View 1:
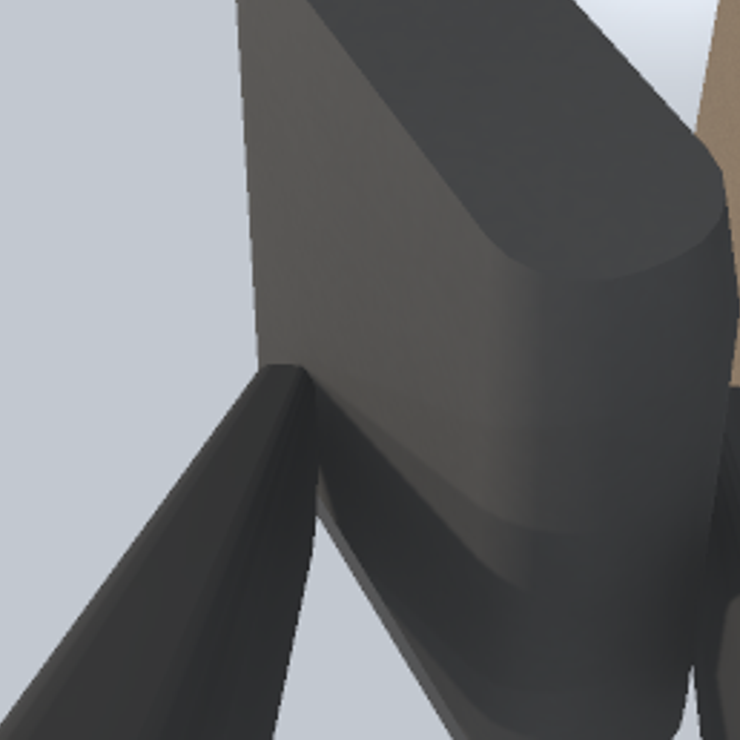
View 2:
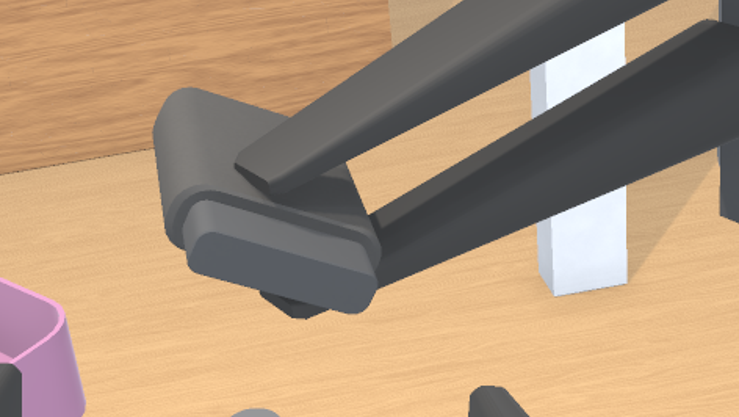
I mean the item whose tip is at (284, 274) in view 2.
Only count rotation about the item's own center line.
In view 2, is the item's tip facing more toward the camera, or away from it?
toward
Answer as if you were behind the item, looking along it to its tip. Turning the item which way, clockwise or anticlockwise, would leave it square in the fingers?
clockwise
